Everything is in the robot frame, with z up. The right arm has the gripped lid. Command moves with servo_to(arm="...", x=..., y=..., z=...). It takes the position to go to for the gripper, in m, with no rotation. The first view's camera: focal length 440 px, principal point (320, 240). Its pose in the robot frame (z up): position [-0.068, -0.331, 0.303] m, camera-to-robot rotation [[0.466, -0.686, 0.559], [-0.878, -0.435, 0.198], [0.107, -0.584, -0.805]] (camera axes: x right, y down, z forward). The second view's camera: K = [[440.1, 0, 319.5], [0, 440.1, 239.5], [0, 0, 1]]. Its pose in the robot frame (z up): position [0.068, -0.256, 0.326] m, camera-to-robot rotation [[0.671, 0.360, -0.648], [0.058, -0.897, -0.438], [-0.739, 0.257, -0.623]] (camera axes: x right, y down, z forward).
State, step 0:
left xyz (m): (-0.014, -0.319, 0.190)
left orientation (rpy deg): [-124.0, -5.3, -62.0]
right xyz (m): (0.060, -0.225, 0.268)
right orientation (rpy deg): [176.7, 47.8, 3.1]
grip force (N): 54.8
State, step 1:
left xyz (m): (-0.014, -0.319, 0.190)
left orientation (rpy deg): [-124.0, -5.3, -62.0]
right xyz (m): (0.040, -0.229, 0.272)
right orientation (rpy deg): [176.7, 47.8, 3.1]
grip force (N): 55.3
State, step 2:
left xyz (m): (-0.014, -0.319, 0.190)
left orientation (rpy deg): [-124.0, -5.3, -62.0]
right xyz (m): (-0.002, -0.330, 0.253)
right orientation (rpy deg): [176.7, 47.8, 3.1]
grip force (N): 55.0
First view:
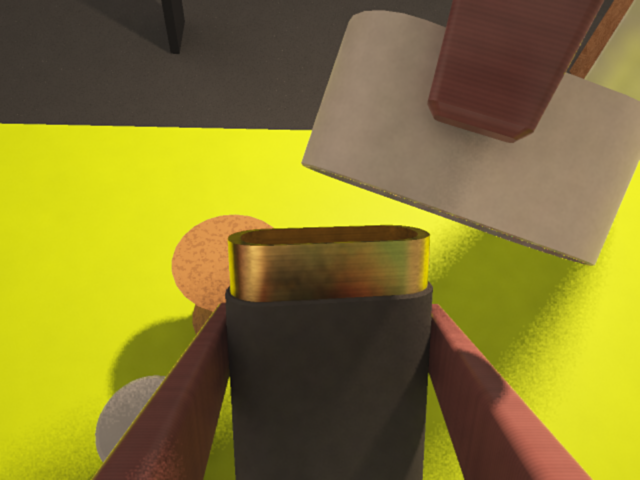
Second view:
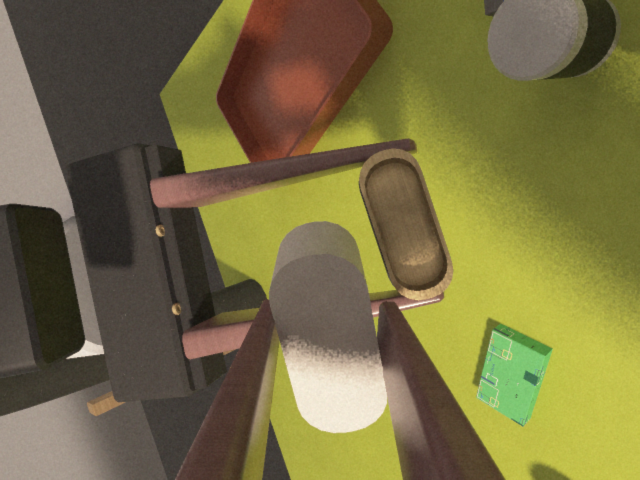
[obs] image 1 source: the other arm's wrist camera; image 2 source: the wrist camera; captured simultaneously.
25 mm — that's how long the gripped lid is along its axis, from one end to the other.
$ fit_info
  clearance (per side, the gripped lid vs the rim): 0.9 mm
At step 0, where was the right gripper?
(0.060, -0.225, 0.268)
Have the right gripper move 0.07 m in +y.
servo_to(arm="right", x=-0.002, y=-0.260, z=0.253)
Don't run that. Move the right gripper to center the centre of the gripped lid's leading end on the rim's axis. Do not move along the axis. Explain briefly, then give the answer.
Now at (-0.002, -0.330, 0.253)
Move by (0.010, 0.025, -0.020)
x: -0.002 + 0.010 = 0.008
y: -0.330 + 0.025 = -0.305
z: 0.253 - 0.020 = 0.233
Final answer: servo_to(arm="right", x=0.008, y=-0.305, z=0.233)
